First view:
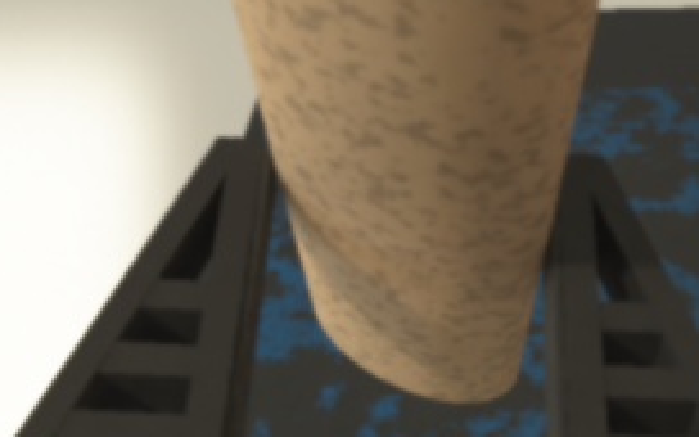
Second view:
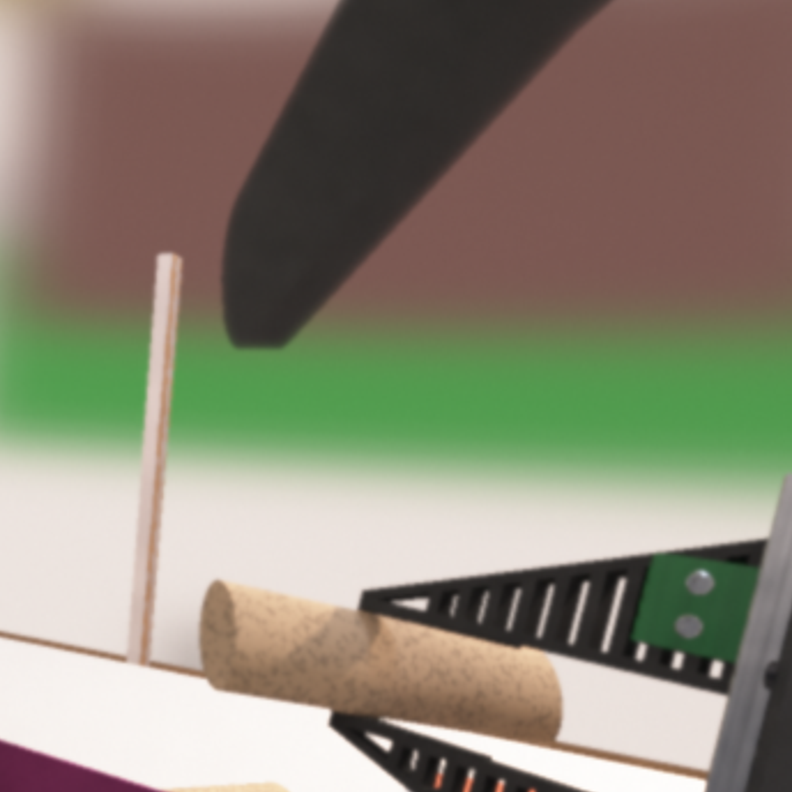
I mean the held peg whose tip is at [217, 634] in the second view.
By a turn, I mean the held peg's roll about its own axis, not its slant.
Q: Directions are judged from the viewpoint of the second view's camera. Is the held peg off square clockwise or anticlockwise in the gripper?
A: Anticlockwise
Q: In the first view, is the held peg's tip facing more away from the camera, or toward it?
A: Away
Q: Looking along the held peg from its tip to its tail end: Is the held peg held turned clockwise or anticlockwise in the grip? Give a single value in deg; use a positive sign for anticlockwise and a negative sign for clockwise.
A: 25
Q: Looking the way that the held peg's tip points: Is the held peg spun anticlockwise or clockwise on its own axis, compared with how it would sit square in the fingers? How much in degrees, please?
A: 25 degrees clockwise
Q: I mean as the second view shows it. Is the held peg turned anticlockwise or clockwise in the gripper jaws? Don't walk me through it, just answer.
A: Anticlockwise
